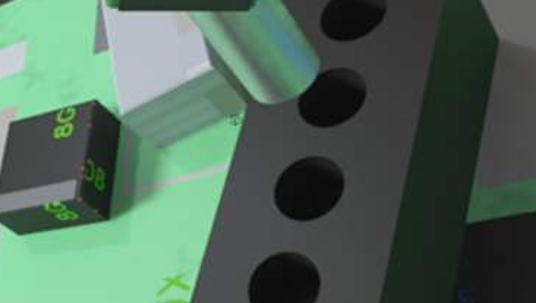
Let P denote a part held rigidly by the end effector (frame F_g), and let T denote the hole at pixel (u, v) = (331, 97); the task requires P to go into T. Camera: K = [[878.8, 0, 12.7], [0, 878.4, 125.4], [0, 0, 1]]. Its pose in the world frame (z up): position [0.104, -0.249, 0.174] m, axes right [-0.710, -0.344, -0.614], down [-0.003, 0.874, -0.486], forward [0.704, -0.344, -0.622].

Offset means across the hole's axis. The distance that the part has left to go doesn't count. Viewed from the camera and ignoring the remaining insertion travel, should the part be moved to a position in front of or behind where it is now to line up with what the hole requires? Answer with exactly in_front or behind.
behind

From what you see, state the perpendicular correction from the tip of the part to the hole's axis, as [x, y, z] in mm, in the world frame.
[8.1, -14.3, 0.0]

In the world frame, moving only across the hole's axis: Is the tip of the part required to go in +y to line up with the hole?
no

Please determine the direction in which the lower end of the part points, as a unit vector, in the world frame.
[-0.03, 0.07, -1.00]

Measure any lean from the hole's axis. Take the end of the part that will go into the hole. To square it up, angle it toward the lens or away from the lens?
Away from the lens

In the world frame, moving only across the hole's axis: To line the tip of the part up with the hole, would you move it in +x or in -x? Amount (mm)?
+x, 8.1 mm

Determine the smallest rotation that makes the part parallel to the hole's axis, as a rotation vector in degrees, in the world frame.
[-4, -2, 0]

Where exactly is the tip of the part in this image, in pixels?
[283, 72]

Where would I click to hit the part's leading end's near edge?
[299, 94]

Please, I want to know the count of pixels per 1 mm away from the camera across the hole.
4.1

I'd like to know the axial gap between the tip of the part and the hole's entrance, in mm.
31.9 mm

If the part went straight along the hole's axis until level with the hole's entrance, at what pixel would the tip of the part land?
[357, 164]

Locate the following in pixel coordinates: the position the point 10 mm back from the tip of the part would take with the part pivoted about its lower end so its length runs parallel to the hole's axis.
[255, 38]

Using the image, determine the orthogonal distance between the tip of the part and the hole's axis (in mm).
16.5 mm
